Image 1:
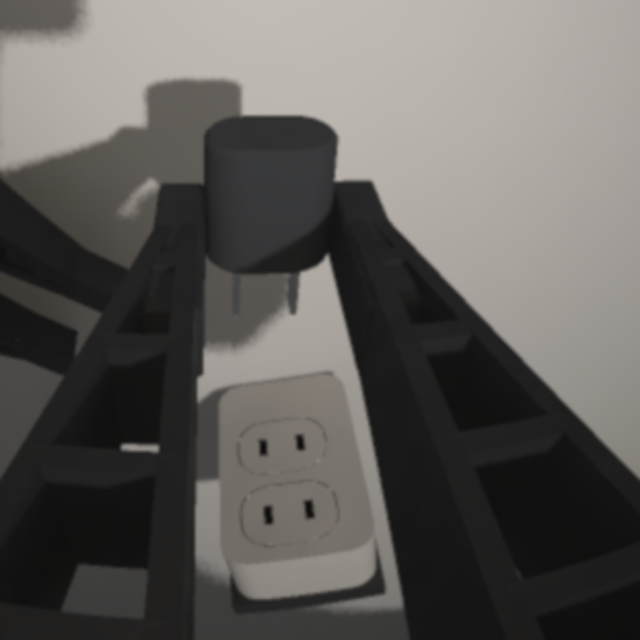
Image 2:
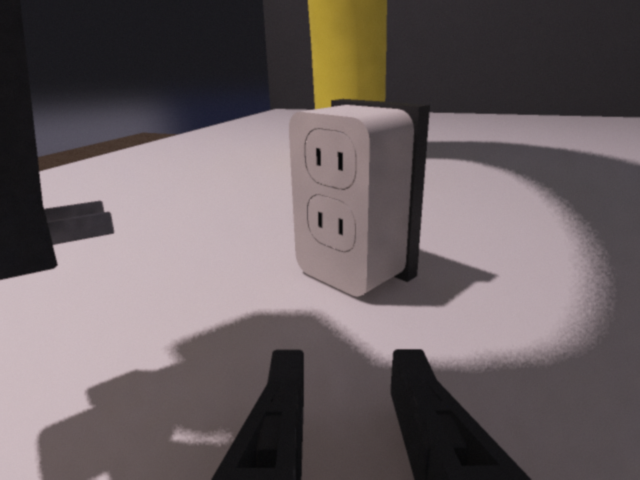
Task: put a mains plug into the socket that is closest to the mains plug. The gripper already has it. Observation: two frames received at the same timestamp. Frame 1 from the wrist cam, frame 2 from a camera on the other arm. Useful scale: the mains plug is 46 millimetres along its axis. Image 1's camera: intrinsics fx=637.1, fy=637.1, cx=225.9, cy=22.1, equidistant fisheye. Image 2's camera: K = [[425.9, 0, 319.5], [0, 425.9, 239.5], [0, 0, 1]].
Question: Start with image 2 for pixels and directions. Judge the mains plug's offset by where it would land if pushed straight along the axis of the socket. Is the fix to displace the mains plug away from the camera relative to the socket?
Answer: No
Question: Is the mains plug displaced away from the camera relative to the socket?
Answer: Yes
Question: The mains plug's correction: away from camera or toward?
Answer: Toward the camera.
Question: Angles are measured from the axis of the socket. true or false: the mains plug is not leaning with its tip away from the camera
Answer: true
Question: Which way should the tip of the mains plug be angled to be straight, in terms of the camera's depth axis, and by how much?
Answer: Away from the camera, 9°
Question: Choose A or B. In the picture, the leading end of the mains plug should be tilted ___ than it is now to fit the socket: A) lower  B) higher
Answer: B
